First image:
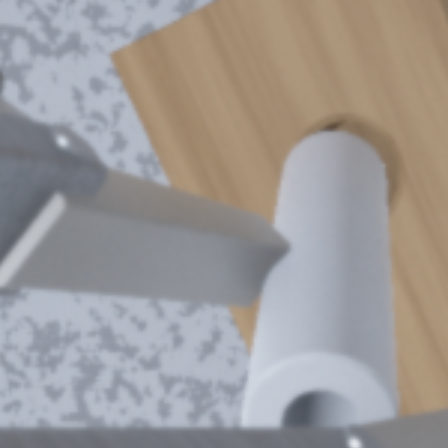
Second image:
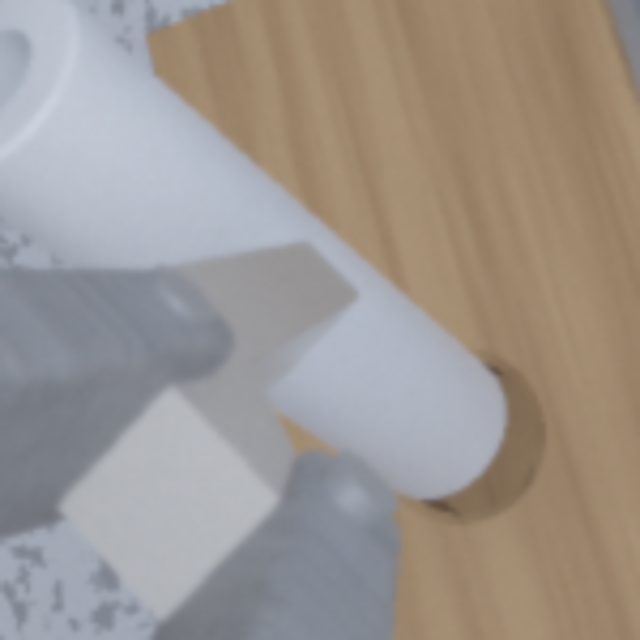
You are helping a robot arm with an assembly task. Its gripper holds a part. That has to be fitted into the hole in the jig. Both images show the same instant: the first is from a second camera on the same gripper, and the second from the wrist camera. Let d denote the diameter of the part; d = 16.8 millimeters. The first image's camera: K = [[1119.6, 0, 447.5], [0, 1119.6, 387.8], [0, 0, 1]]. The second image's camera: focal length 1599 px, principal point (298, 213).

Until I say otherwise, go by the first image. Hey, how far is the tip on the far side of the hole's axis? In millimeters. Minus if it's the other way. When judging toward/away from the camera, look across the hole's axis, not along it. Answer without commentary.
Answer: -0.1

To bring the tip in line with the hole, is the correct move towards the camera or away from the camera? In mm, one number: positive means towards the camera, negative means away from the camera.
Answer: -0.1

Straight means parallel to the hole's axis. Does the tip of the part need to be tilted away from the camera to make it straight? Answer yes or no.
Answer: no

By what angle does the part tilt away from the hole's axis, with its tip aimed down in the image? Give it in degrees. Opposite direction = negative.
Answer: -18

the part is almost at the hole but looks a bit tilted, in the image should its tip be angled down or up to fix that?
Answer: its tip should be angled down.
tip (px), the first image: (334, 181)
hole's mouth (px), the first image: (347, 174)
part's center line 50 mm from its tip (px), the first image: (326, 322)
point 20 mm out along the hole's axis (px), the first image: (312, 187)
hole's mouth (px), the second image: (458, 435)
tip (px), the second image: (435, 425)
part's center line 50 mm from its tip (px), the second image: (167, 215)
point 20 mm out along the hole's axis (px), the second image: (406, 416)
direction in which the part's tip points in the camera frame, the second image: [0.53, 0.46, 0.71]
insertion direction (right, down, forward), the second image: [0.36, 0.22, 0.91]
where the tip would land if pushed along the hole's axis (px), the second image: (457, 432)
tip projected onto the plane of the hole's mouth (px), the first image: (348, 175)
